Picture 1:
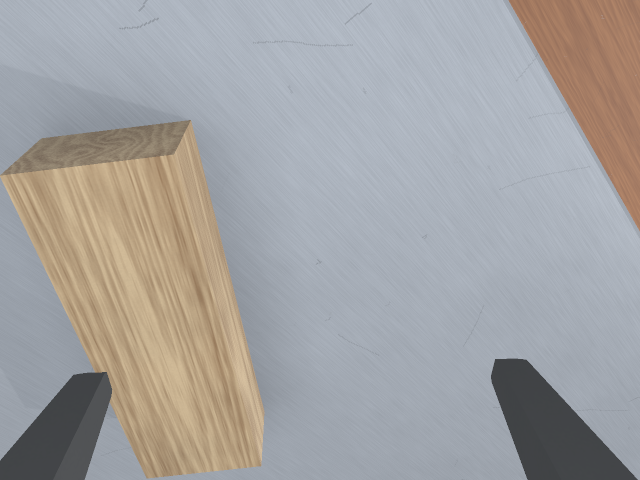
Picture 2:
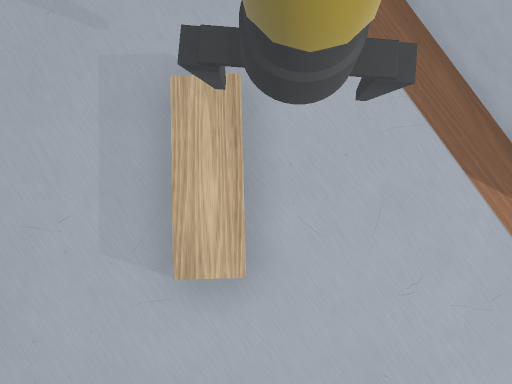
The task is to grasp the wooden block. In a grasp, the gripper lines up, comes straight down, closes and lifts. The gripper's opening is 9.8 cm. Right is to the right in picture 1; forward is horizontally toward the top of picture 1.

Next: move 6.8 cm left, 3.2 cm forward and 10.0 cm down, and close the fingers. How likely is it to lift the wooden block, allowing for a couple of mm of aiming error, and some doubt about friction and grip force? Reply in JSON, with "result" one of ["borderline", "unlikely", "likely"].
{"result": "borderline"}
